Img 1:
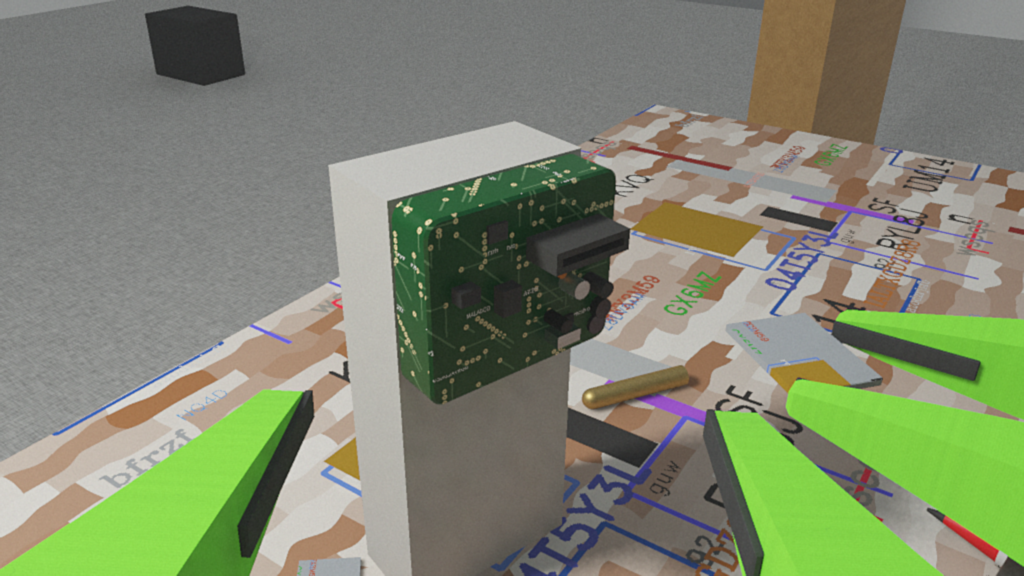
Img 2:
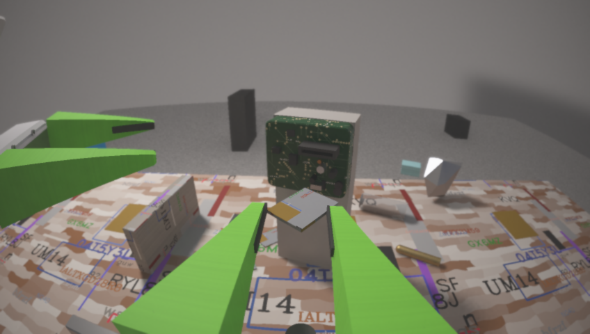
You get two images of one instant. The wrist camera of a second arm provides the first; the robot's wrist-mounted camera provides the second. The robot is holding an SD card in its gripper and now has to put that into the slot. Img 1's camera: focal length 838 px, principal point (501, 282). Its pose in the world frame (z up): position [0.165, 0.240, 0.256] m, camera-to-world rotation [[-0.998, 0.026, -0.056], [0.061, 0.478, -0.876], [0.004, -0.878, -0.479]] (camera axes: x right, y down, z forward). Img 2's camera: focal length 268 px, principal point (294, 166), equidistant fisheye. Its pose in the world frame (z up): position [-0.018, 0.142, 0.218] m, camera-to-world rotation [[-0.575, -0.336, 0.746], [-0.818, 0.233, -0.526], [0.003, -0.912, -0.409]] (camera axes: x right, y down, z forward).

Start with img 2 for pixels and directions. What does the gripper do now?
Tilt the SD card's rear end 20 degrees right, pivoting on its leading end. Shift the SD card 17.6 mm left and 6.8 mm up in the image. Then guide it straight in.
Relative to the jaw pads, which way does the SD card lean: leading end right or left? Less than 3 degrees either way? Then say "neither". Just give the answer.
Right
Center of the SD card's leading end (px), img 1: (765, 321)
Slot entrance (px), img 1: (594, 251)
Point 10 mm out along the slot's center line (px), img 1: (618, 264)
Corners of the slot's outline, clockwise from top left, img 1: (563, 259), (624, 237), (624, 244), (562, 267)
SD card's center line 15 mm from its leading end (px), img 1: (797, 351)
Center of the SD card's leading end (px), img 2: (321, 196)
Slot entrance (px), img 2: (316, 152)
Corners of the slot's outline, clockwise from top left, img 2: (300, 149), (332, 153), (332, 156), (300, 152)
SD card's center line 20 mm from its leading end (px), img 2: (298, 210)
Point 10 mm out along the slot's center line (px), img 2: (312, 157)
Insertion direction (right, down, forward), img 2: [0.36, -0.38, 0.85]
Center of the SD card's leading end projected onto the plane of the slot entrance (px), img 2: (339, 164)
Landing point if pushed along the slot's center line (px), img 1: (635, 256)
